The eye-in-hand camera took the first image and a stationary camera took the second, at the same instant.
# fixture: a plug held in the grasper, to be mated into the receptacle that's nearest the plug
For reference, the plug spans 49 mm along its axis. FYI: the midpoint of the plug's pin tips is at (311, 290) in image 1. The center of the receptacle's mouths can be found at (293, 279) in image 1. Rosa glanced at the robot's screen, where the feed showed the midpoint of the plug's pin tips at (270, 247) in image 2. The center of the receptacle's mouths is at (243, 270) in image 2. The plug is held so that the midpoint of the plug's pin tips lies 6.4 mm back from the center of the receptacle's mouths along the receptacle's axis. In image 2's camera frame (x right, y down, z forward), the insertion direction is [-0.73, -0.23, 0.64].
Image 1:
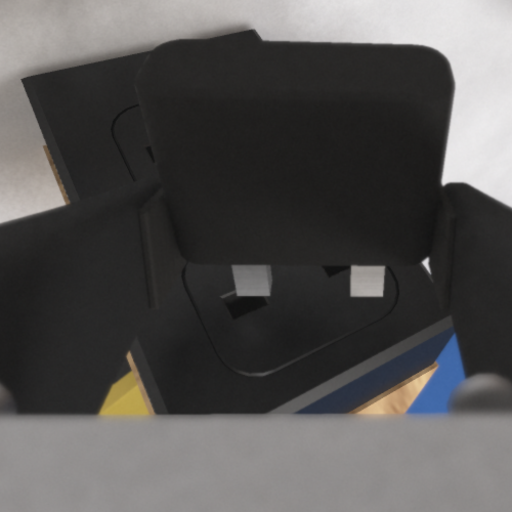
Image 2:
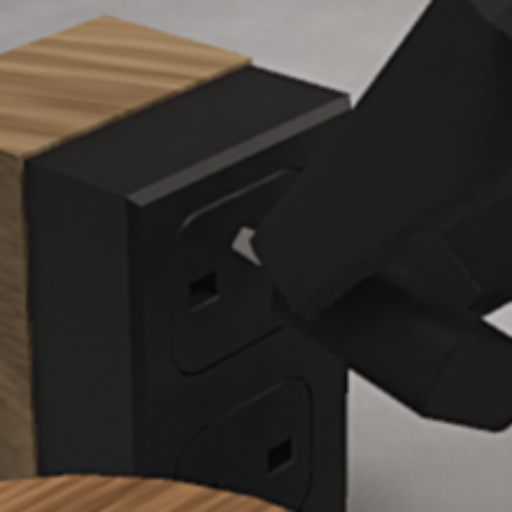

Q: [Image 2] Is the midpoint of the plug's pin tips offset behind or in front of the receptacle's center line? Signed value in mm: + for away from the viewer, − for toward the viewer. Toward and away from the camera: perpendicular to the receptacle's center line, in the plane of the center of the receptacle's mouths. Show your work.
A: Image 2: tip at (270, 247), receptacle at (243, 270)
Image 1: tip at (311, 290), receptacle at (293, 279)
Let g be the gap along the axis, d the offset away from image 2's camera, and s the offset downward in image 2
s ≈ -5.7 mm
In image 2 it looks 3.1 mm out along the axis: 0.81 g + 0.58 d = 3.1
In image 1 it looks 3.7 mm across the axis (right is positive): -1.0 d - 0.04 s = 3.7
Solving: g = 6.3 mm, d = -3.5 mm
=> -3.5

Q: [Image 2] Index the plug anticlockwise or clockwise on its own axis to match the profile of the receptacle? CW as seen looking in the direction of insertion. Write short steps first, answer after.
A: Across its tip, its midline runs from (265, 256) to (276, 237)
Matched to the receptacle, that would run from (268, 256) to (272, 238)
So it's rolled about 32° clockwise
=> Anticlockwise

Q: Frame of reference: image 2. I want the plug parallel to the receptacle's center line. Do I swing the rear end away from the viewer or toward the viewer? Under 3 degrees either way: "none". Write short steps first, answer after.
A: If it were straight, the plug would be seen about 55° from end-on
It's seen about 64° from end-on
Its rear end leans 64 - 55 = 9° away from the viewer, so its tip points toward the viewer
=> Toward

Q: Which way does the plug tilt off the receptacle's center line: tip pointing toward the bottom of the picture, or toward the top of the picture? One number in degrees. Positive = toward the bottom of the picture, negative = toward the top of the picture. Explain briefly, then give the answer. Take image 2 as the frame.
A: Tip at (270, 247)
30 mm back along its center line: (399, 330)
If it were straight, that would be at (403, 295)
The difference has a component of 34.7 px toward the bottom of the picture
At about 5.73 px/mm, that's 34.7 / 5.73 = 6.1 mm
Its rear end leans asin(6.1 / 30) = 12° that way, so its tip points toward the top of the picture
=> -12

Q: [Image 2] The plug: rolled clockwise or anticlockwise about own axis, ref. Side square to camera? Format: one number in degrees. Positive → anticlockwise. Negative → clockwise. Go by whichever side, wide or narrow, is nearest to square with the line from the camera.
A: +7
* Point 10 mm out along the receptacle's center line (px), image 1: (297, 254)
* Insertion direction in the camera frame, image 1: [-0.18, 0.59, 0.78]
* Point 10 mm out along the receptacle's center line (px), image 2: (285, 285)
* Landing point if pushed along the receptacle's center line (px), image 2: (243, 237)
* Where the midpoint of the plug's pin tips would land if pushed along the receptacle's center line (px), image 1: (308, 304)

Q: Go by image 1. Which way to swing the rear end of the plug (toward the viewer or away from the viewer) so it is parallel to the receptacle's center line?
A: Toward

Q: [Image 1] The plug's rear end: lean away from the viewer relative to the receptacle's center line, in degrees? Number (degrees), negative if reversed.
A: +11

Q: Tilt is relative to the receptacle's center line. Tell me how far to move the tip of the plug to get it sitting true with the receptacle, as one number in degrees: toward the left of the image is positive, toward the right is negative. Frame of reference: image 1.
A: 9°
